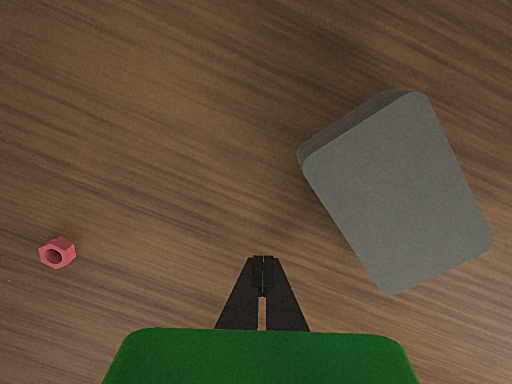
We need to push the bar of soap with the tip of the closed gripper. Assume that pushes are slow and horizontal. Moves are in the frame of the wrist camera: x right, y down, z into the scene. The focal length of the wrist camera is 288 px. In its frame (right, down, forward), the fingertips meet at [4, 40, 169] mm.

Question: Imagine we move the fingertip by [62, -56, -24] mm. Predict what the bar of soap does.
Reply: It slides, and turns clockwise by about 25° (seen from above).
